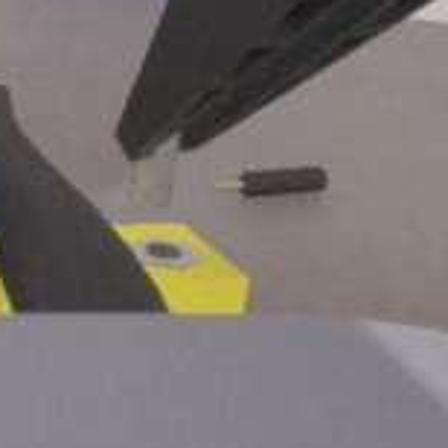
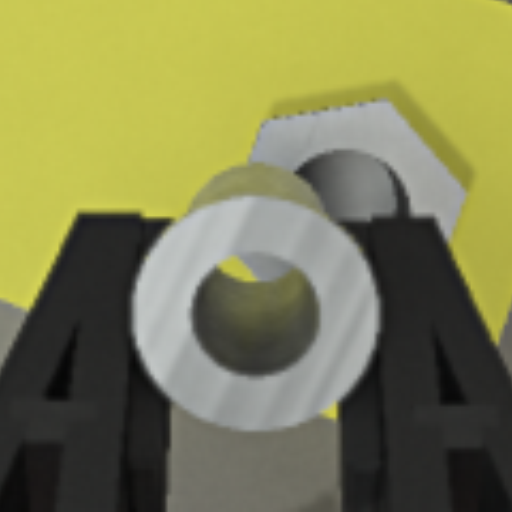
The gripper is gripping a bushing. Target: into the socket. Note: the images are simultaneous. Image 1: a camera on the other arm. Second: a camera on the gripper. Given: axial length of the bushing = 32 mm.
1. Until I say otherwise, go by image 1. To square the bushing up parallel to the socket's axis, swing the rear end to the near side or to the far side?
far side
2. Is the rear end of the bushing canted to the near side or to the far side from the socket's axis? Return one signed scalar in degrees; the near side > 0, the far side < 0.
3.5
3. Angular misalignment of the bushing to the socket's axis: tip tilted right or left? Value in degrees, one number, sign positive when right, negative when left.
-1.2
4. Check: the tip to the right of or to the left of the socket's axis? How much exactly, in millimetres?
5.3 mm left
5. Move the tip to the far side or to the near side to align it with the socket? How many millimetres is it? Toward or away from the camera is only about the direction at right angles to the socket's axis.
5.5 mm to the far side
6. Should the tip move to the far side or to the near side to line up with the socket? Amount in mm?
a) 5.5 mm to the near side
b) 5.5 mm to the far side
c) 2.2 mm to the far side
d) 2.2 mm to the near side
b
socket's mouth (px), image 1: [163, 251]
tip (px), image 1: [149, 199]
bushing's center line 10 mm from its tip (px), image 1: [155, 164]
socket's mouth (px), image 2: [344, 215]
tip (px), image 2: [256, 232]
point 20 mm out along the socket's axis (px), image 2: [363, 239]
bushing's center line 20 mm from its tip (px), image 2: [255, 279]
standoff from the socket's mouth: 15.7 mm
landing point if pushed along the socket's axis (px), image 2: [251, 214]
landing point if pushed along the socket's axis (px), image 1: [142, 255]
